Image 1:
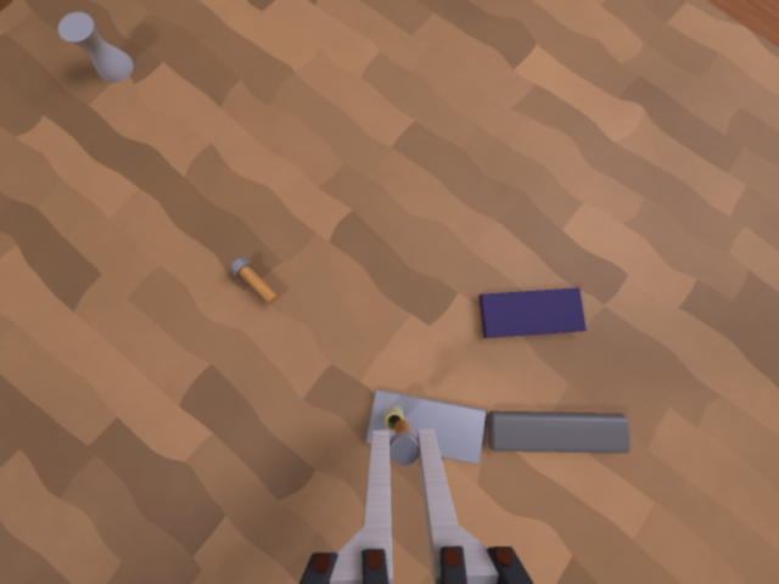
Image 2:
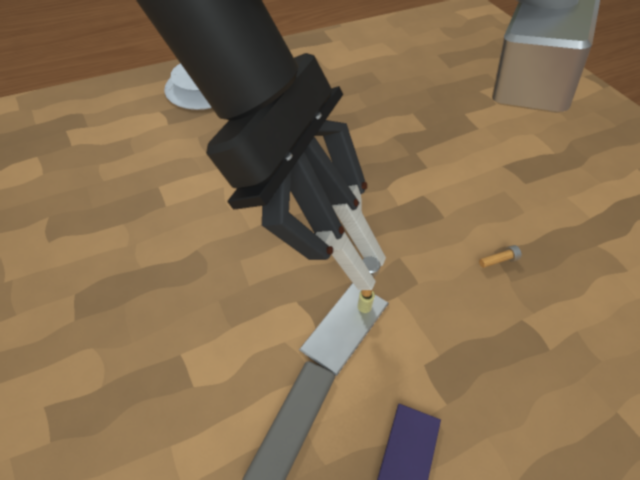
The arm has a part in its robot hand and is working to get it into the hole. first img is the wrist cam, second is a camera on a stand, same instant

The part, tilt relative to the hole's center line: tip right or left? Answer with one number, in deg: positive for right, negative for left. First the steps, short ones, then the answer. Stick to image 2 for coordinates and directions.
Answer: Tip at (366, 292)
30 mm back along its center line: (370, 265)
If it were straight, that would be at (371, 267)
The difference has a component of 2.0 px left
At about 1.64 px/mm, that's 2.0 / 1.64 = 1.2 mm
Its rear end leans asin(1.2 / 30) = 2° that way, so its tip points right
=> 2
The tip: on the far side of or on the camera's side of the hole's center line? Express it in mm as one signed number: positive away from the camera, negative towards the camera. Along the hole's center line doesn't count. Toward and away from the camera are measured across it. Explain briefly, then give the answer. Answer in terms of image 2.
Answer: Image 2: tip at (366, 292), hole at (367, 294)
Image 1: tip at (402, 426), hole at (394, 422)
Let g be the gap along the axis, d the offset away from image 2's camera, and s the offset to the right in image 2
s ≈ -0.8 mm
In image 2 it looks 1.4 mm out along the axis: 0.52 g + 0.85 d = 1.4
In image 1 it looks 3.5 mm across the axis (right is positive): -1.0 d - 0.08 s = 3.5
Solving: g = 8.3 mm, d = -3.4 mm
=> -3.4
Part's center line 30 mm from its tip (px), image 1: (404, 449)
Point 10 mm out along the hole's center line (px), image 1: (395, 427)
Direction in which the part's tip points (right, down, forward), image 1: [0.01, 0.10, 0.99]
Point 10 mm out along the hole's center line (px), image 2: (368, 287)
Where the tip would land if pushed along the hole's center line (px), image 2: (365, 298)
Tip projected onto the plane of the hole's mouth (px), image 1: (401, 422)
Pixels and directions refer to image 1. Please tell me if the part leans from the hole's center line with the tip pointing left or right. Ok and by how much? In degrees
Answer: Right, 1°
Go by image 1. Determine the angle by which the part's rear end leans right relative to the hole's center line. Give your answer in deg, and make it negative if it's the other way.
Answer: -1
